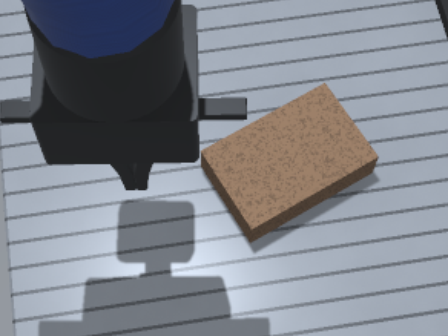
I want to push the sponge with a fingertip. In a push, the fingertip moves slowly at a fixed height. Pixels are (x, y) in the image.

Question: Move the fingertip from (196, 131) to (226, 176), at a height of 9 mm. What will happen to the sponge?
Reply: It slides, and turns counterclockwise by about 20° (seen from above).
